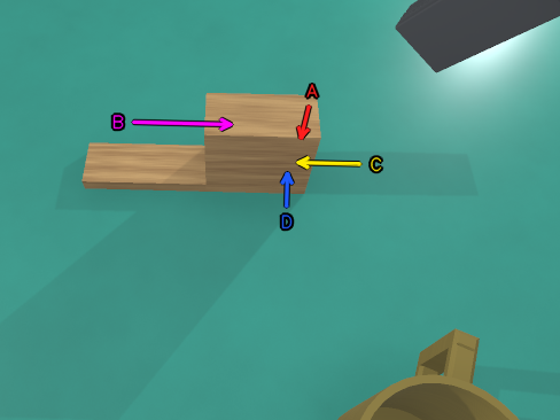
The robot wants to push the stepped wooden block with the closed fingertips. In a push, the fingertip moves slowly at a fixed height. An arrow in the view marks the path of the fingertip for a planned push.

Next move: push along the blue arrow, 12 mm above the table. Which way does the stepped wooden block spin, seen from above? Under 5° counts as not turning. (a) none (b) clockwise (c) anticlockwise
c
